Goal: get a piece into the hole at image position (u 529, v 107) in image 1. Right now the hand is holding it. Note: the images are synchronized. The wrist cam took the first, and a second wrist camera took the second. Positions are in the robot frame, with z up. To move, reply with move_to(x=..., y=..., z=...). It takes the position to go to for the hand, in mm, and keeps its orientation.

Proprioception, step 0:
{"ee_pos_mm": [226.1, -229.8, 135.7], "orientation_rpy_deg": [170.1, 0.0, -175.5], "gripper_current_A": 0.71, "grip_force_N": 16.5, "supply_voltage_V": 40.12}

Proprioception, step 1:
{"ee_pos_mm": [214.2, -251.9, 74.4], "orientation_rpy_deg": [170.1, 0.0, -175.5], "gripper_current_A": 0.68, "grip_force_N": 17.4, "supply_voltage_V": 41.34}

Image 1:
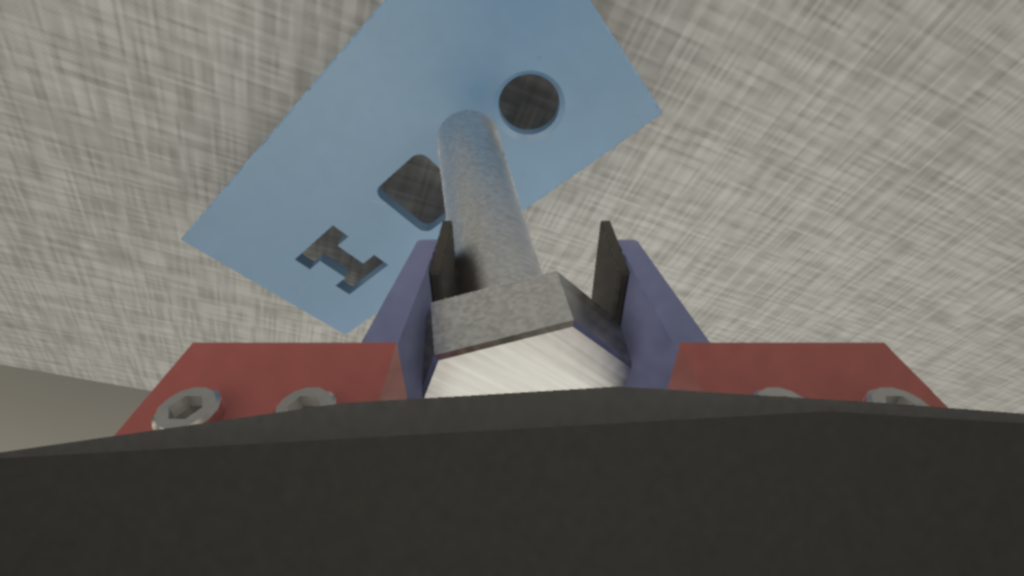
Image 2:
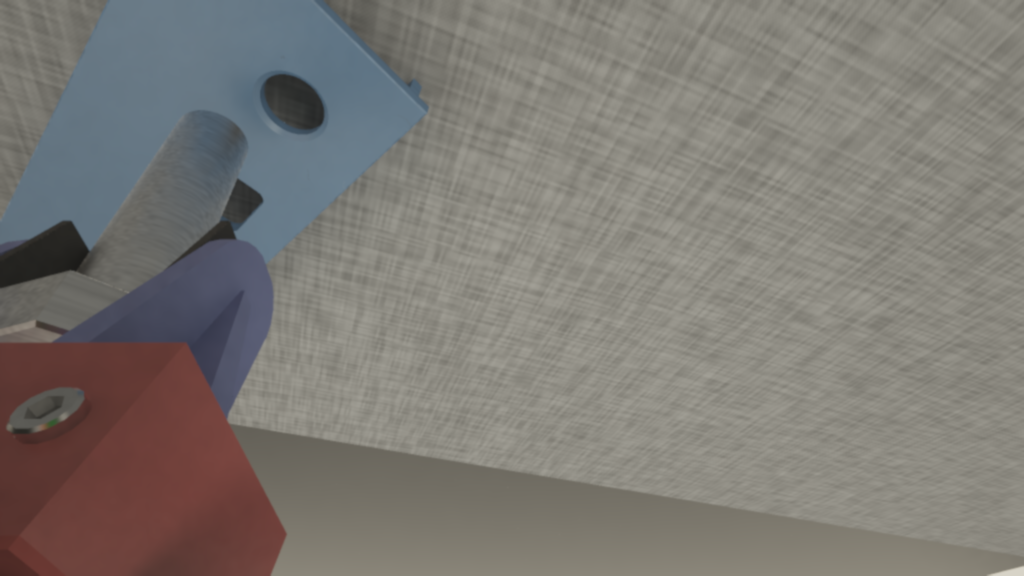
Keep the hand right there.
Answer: move_to(x=214.2, y=-251.9, z=74.4)

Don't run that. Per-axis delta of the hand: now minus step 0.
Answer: [-11.9, -22.1, -61.3]

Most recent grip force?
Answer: 17.4 N
